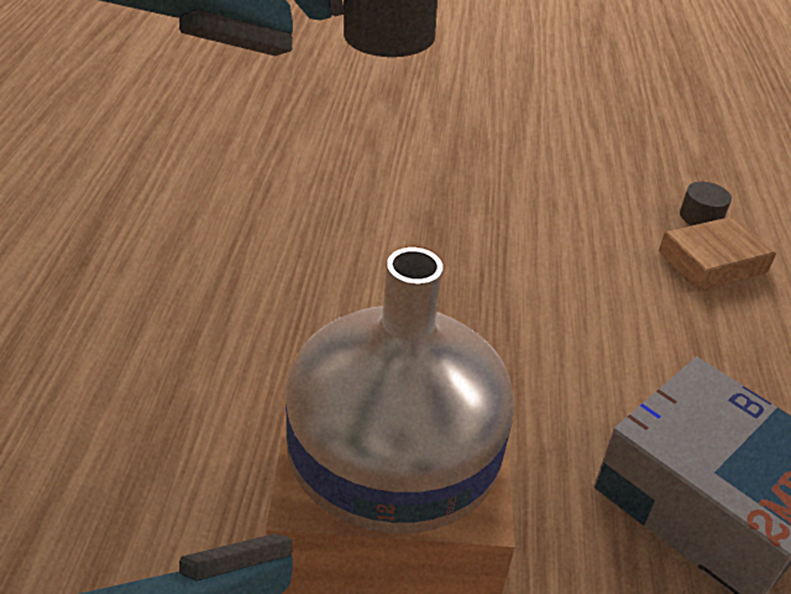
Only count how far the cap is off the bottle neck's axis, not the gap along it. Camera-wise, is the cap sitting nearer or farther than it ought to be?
farther
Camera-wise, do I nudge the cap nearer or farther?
nearer
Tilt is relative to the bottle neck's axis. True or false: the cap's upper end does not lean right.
true
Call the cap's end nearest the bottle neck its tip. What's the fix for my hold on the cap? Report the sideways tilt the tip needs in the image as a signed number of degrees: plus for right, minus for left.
-2°
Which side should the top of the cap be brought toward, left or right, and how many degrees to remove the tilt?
Right, 2°
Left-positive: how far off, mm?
8.7 mm
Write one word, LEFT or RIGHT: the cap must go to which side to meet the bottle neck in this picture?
RIGHT
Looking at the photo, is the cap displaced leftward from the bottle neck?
Yes
